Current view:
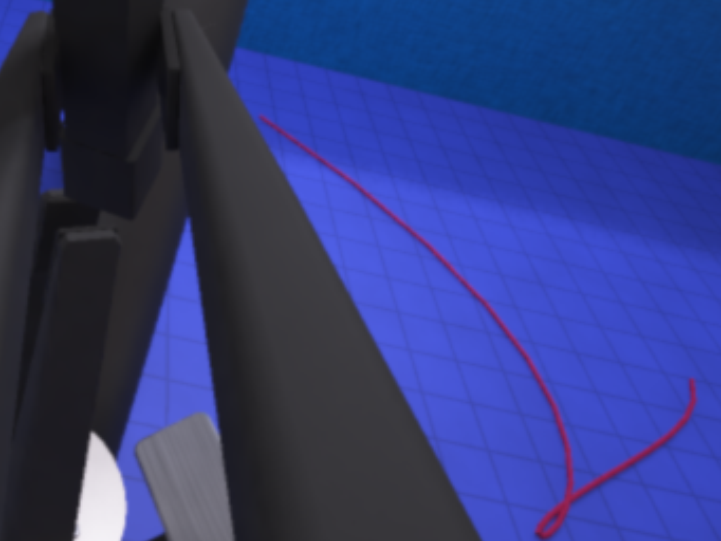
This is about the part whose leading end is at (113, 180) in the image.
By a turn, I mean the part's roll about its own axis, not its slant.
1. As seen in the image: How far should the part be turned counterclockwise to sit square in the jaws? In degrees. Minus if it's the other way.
+24
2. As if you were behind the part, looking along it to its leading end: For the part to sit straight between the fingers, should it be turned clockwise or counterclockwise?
counterclockwise
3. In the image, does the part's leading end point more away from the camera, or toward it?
away
